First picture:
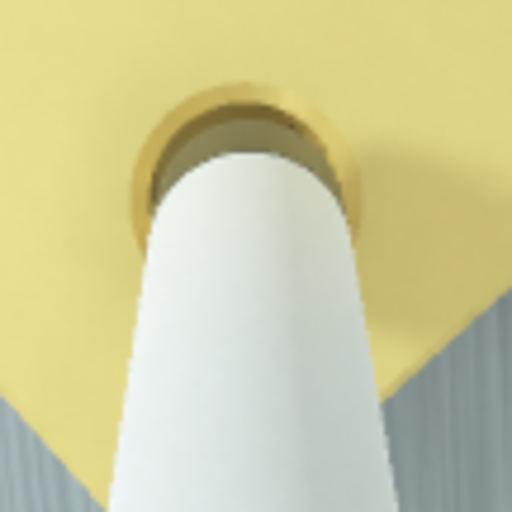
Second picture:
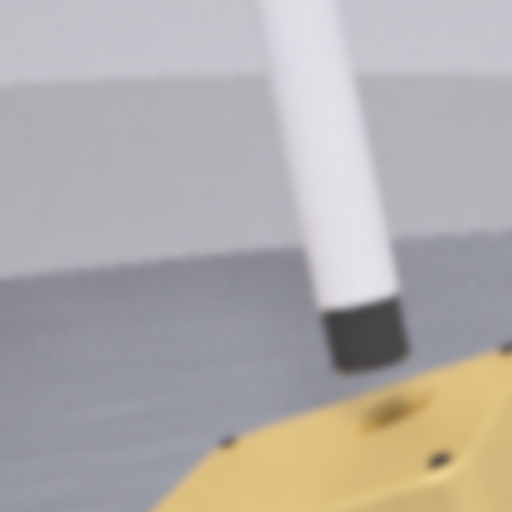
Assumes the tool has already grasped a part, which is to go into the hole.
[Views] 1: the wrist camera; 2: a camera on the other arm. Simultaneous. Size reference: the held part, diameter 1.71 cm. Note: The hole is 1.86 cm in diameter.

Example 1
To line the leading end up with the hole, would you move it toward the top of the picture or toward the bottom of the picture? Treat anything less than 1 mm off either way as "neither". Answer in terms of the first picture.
neither
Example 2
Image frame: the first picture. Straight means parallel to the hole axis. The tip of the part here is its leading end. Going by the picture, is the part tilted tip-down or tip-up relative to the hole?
tip-up
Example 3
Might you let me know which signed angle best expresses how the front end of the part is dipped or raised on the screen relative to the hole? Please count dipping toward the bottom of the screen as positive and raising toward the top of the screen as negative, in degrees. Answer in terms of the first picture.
-11°
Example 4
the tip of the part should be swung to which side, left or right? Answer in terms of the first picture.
left
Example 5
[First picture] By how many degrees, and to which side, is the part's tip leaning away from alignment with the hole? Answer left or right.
3 degrees, right
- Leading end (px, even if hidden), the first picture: [249, 210]
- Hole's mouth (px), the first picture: [246, 200]
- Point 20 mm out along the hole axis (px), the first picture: [258, 209]
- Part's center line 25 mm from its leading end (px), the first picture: [250, 285]
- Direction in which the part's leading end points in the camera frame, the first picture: [0.05, -0.22, 0.97]
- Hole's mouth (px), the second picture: [390, 411]
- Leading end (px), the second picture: [372, 365]
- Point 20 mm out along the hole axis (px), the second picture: [353, 327]
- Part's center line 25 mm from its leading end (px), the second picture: [347, 250]
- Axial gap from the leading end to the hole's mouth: 10.9 mm
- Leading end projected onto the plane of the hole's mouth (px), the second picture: [393, 410]
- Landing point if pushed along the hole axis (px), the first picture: [243, 205]
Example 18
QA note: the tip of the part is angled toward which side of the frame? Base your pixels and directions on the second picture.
Left
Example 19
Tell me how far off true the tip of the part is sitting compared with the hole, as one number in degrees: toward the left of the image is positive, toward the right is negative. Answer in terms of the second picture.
12°
